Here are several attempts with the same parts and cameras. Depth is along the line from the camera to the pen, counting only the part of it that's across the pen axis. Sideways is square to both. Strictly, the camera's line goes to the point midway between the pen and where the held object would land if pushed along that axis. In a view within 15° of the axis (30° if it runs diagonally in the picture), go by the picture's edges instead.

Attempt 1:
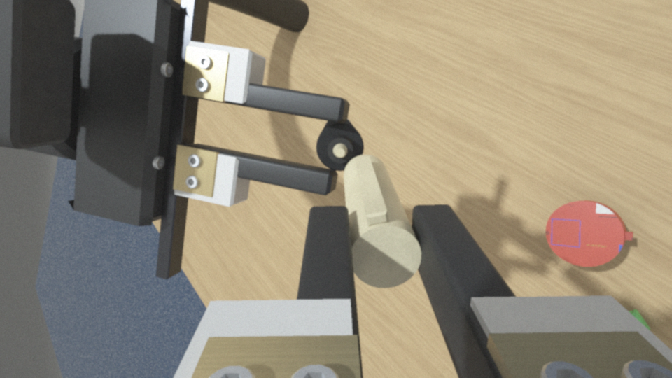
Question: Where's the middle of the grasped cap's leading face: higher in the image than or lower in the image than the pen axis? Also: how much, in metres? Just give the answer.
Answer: lower, 0.007 m
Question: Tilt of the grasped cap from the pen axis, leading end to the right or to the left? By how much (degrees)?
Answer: 0 degrees
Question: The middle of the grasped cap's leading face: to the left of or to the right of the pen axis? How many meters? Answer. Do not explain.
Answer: right, 0.008 m
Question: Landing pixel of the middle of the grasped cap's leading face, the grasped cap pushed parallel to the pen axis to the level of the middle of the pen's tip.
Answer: [364, 174]

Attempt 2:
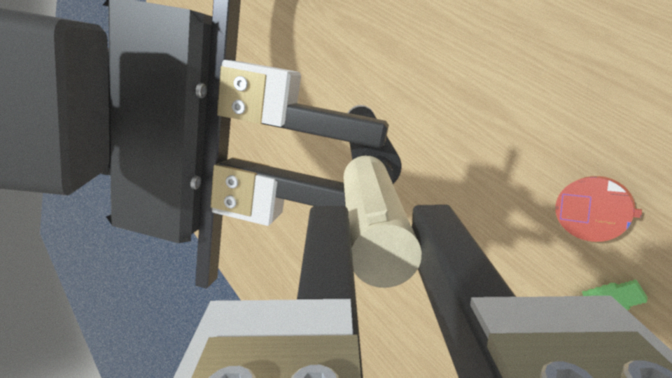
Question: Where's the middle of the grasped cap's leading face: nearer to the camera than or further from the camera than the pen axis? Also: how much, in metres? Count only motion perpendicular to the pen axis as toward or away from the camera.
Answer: nearer, 0.004 m
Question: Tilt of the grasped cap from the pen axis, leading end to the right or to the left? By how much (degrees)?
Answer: 0 degrees
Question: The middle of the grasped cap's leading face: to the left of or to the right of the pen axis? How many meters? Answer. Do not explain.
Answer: left, 0.005 m
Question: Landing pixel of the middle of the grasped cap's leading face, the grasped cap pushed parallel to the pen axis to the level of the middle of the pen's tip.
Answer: [365, 176]

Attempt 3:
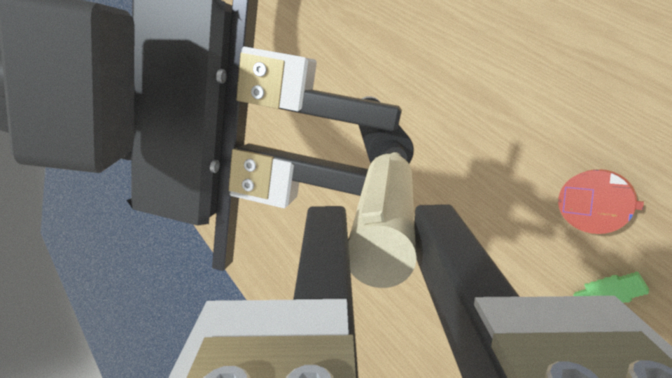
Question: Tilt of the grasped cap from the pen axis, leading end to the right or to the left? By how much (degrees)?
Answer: right, 9 degrees
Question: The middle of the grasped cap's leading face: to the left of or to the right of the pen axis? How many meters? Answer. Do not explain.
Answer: left, 0.004 m
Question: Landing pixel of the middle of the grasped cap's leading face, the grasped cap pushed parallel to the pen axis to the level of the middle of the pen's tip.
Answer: [386, 167]

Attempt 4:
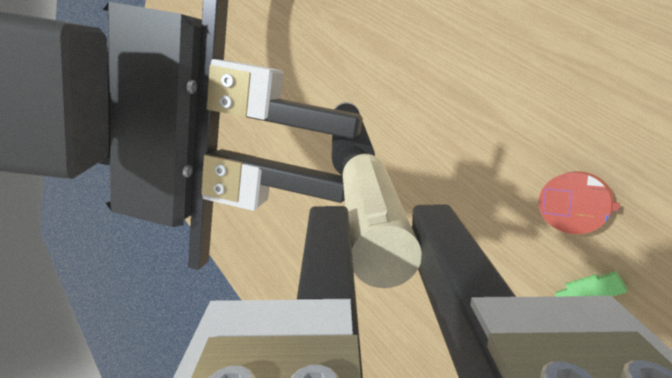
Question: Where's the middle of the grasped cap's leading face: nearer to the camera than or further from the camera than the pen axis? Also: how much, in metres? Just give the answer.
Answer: nearer, 0.002 m
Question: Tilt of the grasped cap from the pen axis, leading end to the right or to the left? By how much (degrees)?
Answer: 0 degrees
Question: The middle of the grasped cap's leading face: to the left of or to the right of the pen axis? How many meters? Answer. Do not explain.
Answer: right, 0.003 m
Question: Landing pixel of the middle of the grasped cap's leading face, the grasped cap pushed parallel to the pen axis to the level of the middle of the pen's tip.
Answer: [361, 162]

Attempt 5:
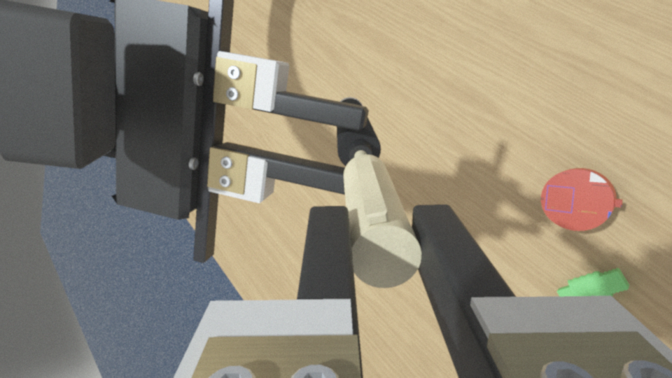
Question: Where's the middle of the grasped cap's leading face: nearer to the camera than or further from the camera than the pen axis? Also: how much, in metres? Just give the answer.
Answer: 0.000 m
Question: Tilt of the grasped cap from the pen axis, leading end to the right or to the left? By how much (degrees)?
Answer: 0 degrees
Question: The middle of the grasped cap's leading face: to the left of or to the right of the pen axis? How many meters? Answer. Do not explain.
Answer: 0.000 m
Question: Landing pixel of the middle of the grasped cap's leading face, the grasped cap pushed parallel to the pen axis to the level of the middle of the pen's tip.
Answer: [361, 161]

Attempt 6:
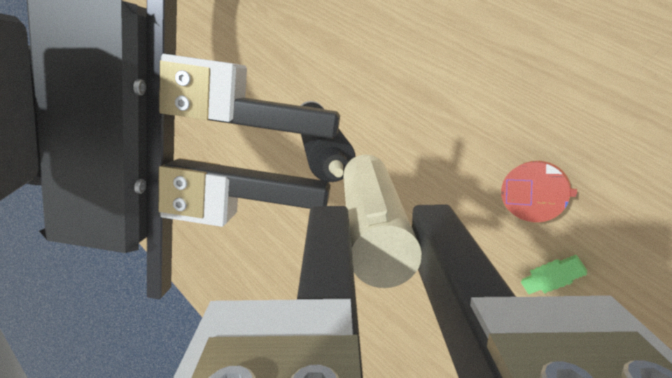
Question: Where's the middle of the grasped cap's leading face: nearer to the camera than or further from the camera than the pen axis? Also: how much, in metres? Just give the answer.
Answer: further, 0.005 m
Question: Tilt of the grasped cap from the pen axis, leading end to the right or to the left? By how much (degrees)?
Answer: right, 7 degrees
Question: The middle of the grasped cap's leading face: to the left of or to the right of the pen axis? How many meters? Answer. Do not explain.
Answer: right, 0.007 m
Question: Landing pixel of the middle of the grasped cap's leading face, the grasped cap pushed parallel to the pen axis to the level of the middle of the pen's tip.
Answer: [364, 174]

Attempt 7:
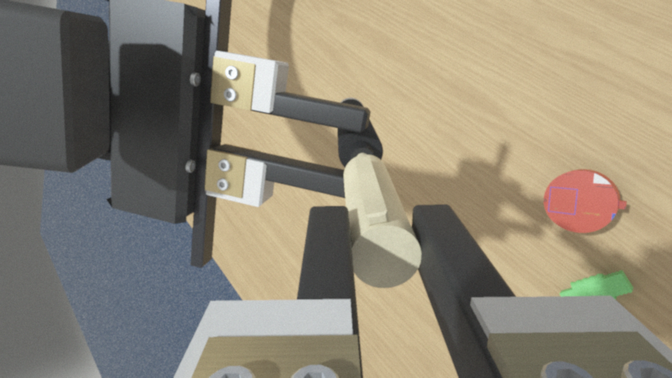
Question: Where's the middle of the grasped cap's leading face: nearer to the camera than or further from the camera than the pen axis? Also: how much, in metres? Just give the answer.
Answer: 0.000 m
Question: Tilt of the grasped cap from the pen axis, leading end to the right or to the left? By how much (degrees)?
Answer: 0 degrees
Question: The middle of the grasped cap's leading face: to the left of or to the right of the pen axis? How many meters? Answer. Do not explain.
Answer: 0.000 m
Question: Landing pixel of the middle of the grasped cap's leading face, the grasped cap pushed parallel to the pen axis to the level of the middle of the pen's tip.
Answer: [362, 164]

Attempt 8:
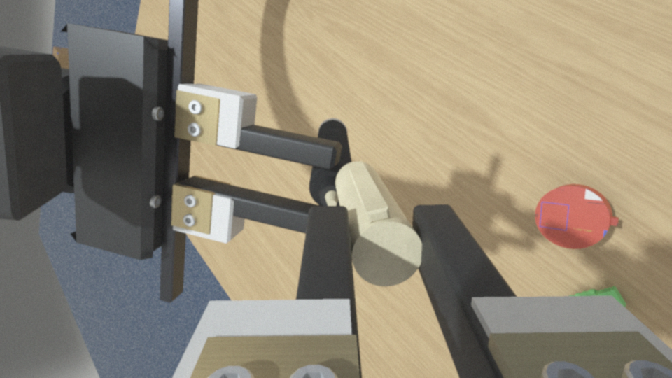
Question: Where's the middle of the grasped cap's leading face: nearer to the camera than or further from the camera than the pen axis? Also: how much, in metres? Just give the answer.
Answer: nearer, 0.008 m
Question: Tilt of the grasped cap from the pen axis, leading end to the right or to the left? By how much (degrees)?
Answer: left, 4 degrees
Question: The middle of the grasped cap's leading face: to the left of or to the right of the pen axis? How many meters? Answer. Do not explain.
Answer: right, 0.009 m
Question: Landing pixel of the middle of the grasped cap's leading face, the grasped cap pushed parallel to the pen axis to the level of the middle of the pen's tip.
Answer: [356, 180]
